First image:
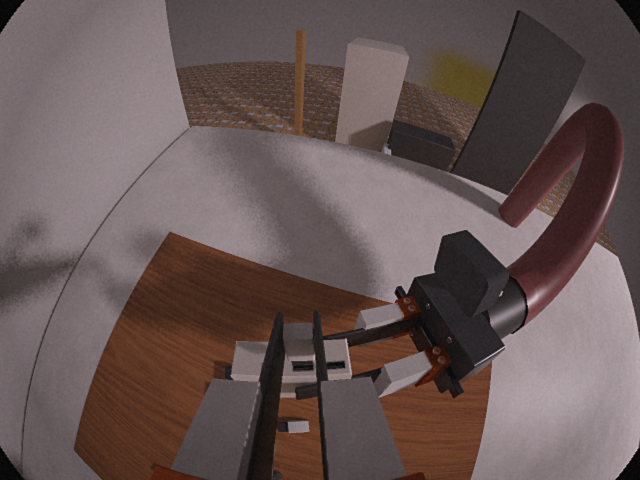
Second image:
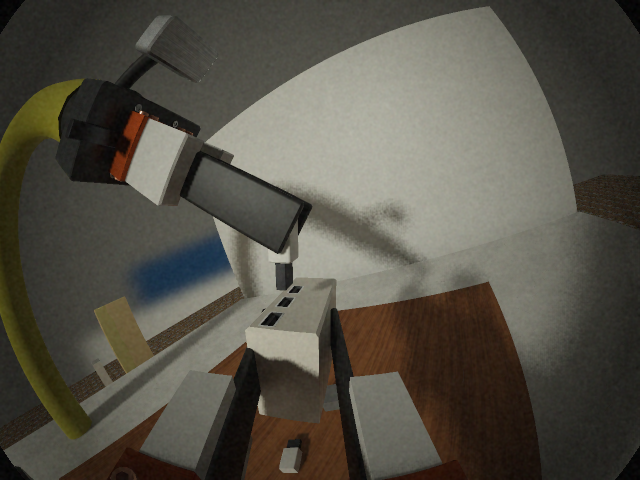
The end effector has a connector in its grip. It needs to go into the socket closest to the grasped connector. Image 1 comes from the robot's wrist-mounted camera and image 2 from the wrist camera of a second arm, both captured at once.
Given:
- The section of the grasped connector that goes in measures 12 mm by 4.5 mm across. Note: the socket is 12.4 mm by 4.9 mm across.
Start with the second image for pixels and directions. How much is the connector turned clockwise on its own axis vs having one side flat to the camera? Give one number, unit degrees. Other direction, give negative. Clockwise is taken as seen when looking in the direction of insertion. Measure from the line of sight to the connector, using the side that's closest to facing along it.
17

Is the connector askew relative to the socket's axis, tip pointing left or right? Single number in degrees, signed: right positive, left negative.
0

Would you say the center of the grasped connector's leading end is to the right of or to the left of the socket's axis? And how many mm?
0.0 mm

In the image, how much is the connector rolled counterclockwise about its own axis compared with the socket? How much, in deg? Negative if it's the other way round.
0
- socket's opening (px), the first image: (303, 366)
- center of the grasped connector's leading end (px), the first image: (302, 362)
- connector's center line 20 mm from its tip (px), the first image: (300, 346)
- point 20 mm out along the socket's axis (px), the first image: (301, 352)
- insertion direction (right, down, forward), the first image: [0.00, 0.81, 0.59]
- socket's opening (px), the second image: (285, 301)
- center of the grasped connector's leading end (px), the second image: (285, 286)
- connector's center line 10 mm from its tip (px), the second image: (284, 264)
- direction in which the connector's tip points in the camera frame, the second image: [0.01, 1.00, 0.10]
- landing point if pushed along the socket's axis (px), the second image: (285, 301)
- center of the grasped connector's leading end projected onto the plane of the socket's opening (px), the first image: (303, 366)
